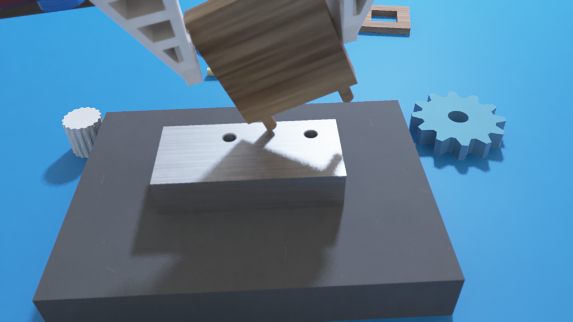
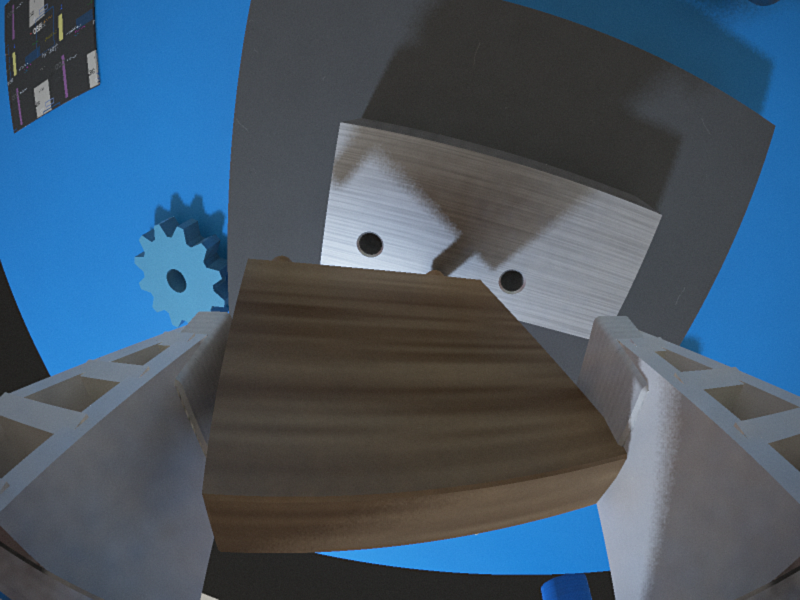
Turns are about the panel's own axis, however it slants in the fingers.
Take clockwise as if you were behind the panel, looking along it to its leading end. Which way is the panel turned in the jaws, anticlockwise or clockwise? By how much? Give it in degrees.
clockwise, 12 degrees
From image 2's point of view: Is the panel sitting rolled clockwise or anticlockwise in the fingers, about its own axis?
clockwise
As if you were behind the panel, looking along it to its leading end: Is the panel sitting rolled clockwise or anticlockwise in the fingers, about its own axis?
clockwise
